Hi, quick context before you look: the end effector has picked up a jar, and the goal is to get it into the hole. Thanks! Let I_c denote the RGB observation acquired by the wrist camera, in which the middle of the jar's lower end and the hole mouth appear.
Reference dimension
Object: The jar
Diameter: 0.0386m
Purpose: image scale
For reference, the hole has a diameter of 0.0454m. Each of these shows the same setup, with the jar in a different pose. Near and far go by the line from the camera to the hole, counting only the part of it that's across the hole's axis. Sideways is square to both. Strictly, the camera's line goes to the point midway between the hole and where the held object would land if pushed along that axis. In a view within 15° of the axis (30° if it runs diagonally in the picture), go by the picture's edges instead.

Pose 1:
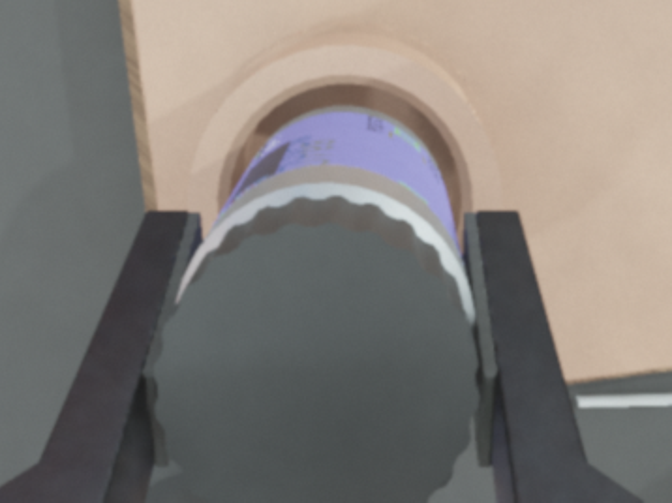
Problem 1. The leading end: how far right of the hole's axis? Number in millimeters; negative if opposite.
0.0
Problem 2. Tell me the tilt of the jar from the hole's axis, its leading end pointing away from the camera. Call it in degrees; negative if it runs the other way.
0
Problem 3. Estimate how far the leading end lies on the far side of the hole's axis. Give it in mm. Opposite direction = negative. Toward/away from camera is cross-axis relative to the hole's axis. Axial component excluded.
0.0
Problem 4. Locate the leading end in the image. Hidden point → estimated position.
(344, 205)
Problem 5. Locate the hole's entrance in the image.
(345, 202)

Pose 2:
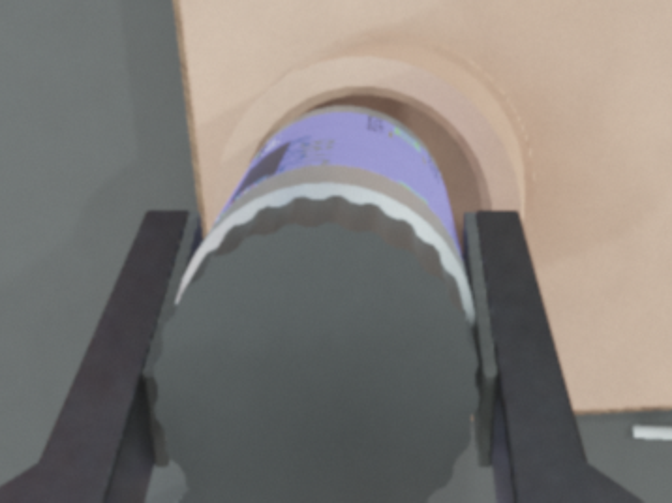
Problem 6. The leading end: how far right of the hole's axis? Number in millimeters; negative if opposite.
-3.2
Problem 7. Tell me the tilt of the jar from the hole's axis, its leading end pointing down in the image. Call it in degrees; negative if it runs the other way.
0
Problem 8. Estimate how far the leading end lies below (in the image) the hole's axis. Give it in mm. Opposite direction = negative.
-2.2
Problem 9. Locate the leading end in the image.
(344, 205)
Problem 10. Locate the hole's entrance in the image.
(364, 213)

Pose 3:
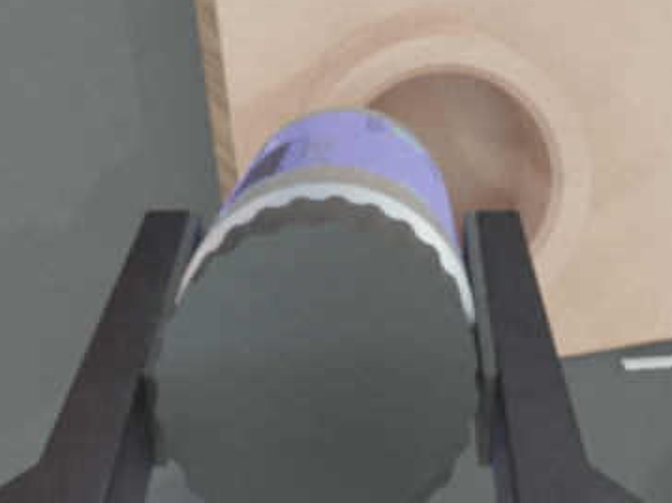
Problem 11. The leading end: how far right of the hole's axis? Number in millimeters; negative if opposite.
-20.2
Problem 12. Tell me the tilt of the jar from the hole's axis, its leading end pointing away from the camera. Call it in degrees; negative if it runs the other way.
3
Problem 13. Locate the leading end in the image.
(344, 205)
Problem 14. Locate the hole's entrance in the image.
(445, 183)

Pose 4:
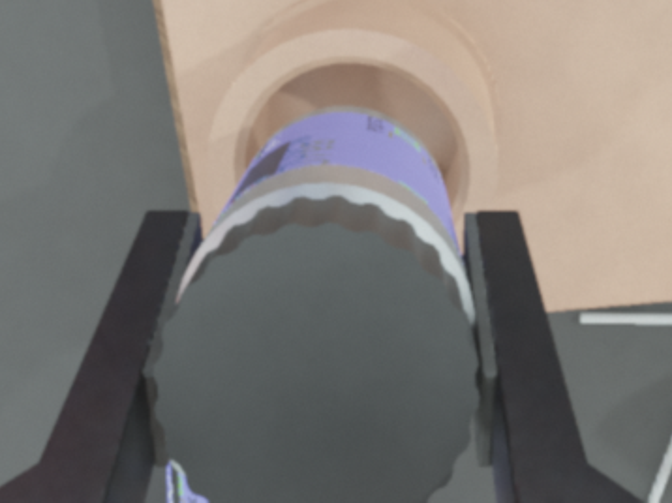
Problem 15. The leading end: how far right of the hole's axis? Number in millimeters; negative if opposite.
0.5
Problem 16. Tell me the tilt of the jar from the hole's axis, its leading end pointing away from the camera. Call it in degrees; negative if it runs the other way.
11
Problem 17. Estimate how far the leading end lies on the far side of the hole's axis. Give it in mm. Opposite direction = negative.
-0.1
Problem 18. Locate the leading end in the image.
(344, 205)
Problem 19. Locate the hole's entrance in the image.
(351, 170)

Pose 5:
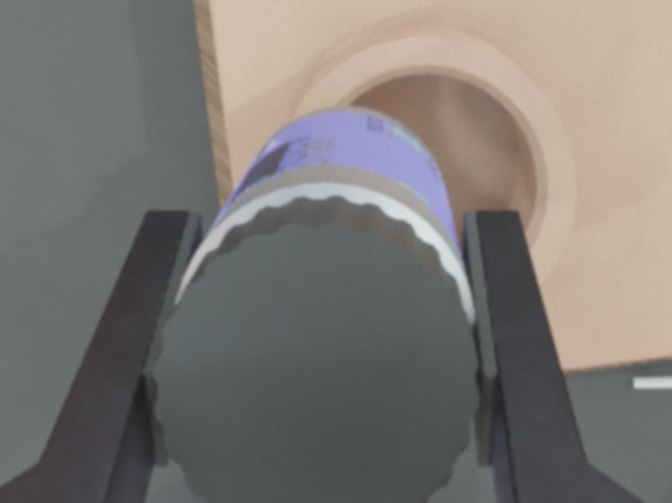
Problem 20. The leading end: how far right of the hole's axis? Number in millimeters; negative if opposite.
-16.0
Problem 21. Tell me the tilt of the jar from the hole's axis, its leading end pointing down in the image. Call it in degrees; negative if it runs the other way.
0
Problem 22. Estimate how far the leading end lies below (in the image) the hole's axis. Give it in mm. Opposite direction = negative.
0.8
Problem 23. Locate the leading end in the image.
(344, 205)
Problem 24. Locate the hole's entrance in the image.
(426, 187)

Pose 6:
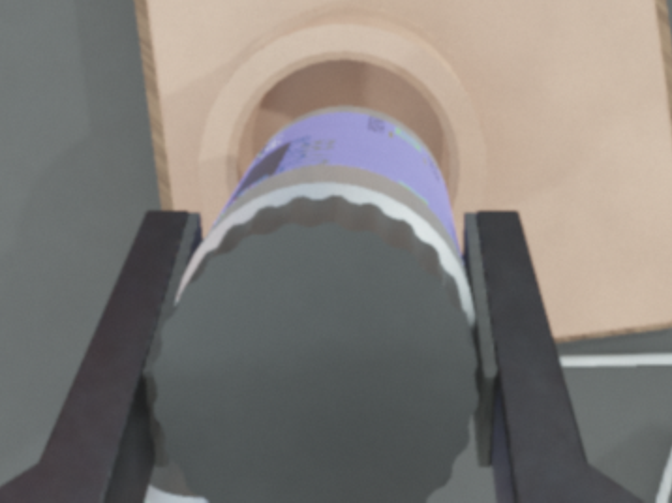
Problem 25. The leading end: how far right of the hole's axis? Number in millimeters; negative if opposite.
1.4
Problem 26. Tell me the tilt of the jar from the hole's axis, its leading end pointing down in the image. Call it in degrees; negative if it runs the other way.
0
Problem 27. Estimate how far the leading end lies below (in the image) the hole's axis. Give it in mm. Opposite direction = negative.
2.8
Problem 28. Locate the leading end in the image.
(345, 205)
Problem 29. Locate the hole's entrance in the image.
(342, 168)

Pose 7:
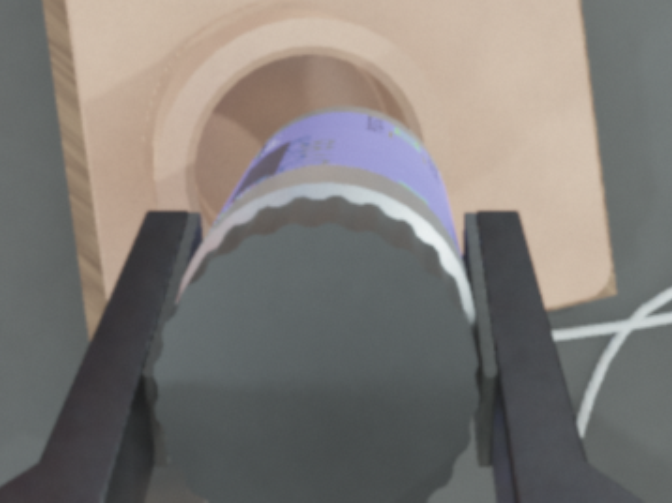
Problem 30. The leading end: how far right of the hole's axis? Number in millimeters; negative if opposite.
4.6
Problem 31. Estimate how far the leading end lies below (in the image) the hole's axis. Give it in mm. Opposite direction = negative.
4.6
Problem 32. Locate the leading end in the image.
(344, 205)
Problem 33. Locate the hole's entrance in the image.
(309, 167)

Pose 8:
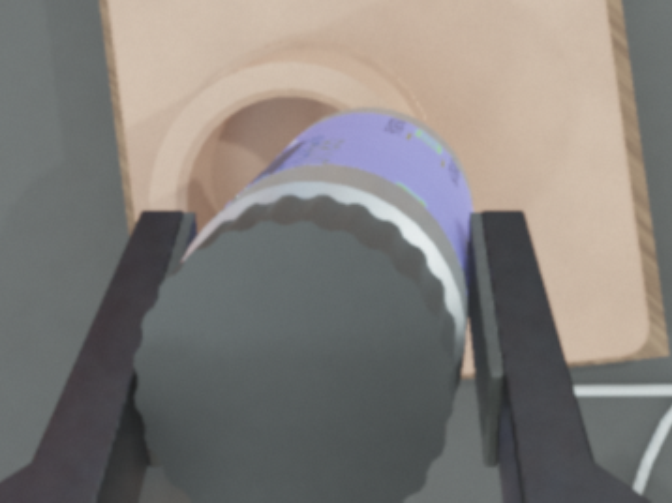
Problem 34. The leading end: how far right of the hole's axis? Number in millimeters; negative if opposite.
16.0
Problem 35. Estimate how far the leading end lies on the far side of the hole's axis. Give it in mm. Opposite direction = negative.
-12.2
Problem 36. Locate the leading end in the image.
(372, 206)
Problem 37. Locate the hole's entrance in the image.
(288, 203)
